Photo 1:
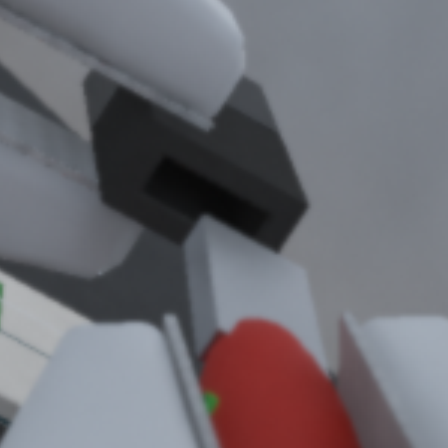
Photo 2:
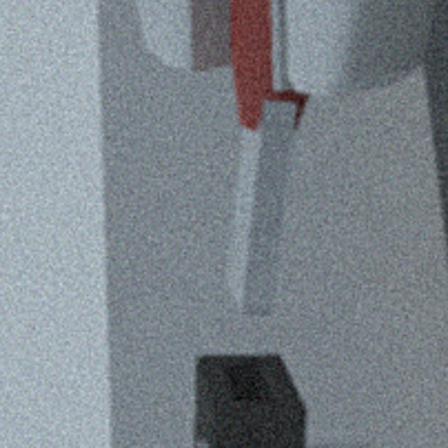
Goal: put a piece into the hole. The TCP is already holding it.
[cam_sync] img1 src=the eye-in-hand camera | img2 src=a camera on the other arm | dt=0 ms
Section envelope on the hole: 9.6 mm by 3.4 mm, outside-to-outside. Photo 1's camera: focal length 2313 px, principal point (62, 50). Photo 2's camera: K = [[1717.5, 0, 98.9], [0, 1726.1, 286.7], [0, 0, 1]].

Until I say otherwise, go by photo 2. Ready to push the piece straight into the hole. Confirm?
Not yet. Swing the piece's tail end 4.4 deg left, pivoting on its tip. Shift the piece 3 mm to the near side. Then slide it straight in.
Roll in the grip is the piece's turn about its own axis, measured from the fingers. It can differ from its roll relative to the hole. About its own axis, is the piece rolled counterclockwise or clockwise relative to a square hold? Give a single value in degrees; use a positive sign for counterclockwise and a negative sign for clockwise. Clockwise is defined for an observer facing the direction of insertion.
-30.1
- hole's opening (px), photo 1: (205, 204)
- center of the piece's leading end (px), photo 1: (244, 254)
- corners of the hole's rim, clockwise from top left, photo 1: (164, 157), (270, 216), (246, 251), (141, 192)
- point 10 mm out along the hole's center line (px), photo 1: (219, 251)
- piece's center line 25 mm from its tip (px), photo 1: (272, 421)
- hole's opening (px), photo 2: (249, 381)
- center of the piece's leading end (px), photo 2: (248, 299)
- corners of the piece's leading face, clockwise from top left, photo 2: (227, 284), (255, 285), (270, 314), (241, 313)
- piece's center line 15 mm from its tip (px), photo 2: (267, 133)
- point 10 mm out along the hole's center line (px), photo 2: (252, 272)
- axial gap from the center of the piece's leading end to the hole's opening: 7 mm
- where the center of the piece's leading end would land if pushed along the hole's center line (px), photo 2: (246, 370)
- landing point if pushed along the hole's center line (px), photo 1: (234, 222)
